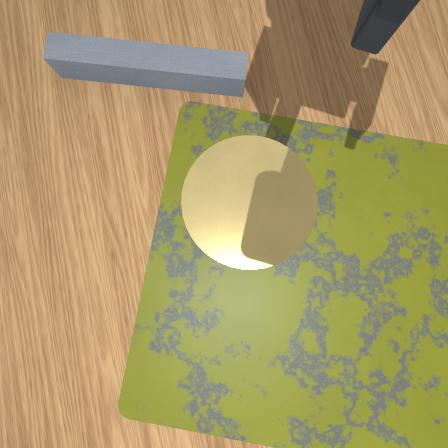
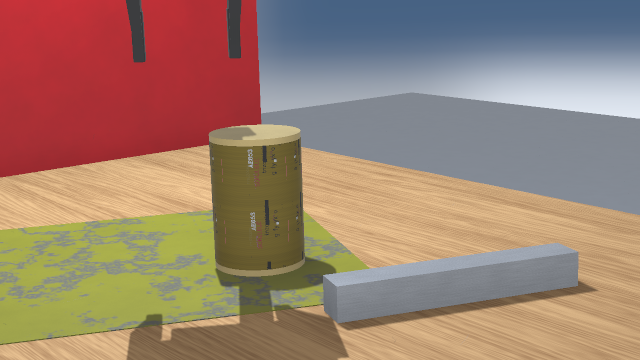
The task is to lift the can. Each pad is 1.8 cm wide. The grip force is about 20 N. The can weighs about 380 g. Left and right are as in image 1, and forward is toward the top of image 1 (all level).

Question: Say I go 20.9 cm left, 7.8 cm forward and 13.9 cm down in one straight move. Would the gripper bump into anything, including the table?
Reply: No
